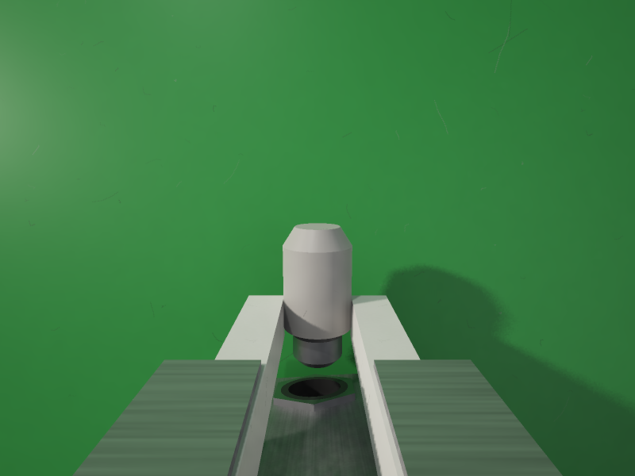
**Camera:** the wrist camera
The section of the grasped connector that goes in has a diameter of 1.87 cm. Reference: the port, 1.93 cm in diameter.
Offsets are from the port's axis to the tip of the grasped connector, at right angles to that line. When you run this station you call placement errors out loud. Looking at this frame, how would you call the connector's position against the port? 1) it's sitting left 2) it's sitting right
2
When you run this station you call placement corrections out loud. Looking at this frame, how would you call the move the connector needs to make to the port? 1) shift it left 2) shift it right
1
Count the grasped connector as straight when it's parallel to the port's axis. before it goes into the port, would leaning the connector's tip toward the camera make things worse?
no
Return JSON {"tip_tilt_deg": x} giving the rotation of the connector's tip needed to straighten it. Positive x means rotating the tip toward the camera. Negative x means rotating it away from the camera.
{"tip_tilt_deg": 12}
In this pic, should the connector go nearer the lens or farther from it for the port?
Nearer
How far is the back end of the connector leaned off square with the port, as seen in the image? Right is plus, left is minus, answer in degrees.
3°
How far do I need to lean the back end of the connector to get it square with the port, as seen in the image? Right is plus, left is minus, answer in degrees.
-3°
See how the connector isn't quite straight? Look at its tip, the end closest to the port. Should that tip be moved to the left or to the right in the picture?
Right
